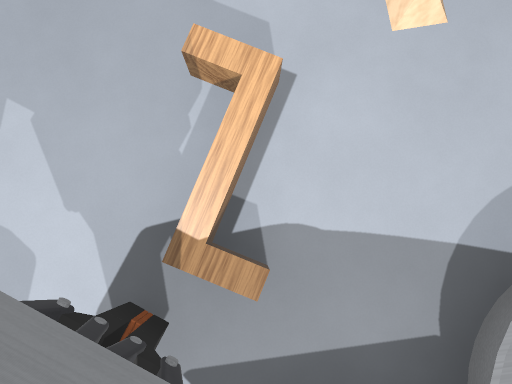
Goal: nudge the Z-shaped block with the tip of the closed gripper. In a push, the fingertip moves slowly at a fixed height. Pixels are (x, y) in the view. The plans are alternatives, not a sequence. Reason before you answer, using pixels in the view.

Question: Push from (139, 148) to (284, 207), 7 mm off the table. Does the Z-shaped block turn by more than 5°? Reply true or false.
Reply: Center of mass: (226, 162)
Looking along the push, its line passes 9 mm right of the center of mass.
Pushing on the right turns it counterclockwise.
Answer: true

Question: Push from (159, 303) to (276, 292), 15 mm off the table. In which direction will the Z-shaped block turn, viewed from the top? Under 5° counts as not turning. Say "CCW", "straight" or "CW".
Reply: Center of mass: (226, 162)
Looking along the push, its line passes 63 mm right of the center of mass.
Pushing on the right turns it counterclockwise.
Answer: CCW

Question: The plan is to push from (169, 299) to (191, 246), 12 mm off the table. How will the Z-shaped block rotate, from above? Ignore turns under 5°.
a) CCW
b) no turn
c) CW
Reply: Center of mass: (226, 162)
The line of the push goes through the center of mass.
That leaves almost no lever to turn it.
Answer: b

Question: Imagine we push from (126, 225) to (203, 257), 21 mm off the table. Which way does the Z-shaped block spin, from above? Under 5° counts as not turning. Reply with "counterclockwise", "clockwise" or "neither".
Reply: Center of mass: (226, 162)
Looking along the push, its line passes 45 mm right of the center of mass.
Pushing on the right turns it counterclockwise.
Answer: counterclockwise

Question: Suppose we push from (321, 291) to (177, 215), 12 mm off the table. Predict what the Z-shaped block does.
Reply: Center of mass: (226, 162)
Looking along the push, its line passes 33 mm left of the center of mass.
Pushing on the left turns it clockwise.
Answer: It slides, and turns clockwise by about 30° (seen from above).

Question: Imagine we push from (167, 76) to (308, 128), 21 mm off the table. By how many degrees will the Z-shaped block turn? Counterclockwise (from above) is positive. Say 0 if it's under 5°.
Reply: Center of mass: (226, 162)
Looking along the push, its line passes 28 mm left of the center of mass.
Pushing on the left turns it clockwise.
Answer: -39

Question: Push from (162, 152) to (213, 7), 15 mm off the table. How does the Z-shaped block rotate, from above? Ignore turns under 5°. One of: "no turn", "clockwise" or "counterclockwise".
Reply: Center of mass: (226, 162)
Looking along the push, its line passes 31 mm left of the center of mass.
Pushing on the left turns it clockwise.
Answer: clockwise

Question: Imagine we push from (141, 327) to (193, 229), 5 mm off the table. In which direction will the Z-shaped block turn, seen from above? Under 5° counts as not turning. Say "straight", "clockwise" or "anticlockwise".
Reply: Center of mass: (226, 162)
The line of the push goes through the center of mass.
That leaves almost no lever to turn it.
Answer: straight
